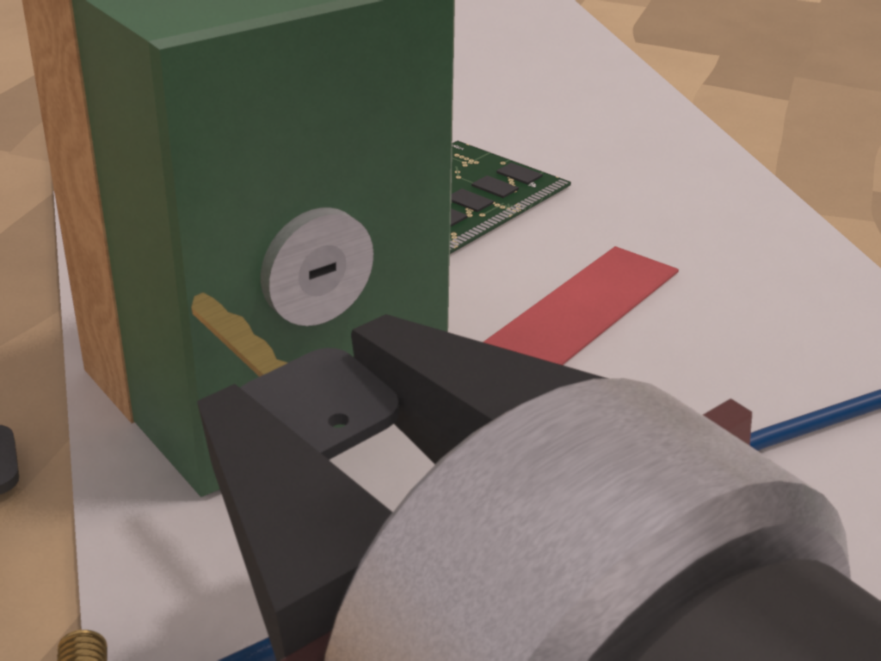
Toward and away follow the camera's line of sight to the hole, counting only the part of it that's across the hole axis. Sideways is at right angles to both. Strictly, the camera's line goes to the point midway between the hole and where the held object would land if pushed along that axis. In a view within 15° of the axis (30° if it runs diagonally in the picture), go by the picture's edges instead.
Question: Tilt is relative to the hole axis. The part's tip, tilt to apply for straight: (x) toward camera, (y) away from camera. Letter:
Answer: y

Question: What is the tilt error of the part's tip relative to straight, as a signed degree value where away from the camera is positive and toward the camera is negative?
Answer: -2°

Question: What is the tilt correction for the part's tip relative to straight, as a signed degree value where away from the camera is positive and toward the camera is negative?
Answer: +2°

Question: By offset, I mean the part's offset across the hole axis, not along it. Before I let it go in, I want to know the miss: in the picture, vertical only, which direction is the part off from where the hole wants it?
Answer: Down

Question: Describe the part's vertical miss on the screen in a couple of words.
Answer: Too far down

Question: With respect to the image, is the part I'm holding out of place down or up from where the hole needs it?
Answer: down

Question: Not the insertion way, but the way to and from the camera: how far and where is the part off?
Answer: 22.8 mm too close to the camera

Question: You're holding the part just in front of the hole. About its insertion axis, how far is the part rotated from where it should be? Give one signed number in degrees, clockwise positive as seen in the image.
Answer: -5°
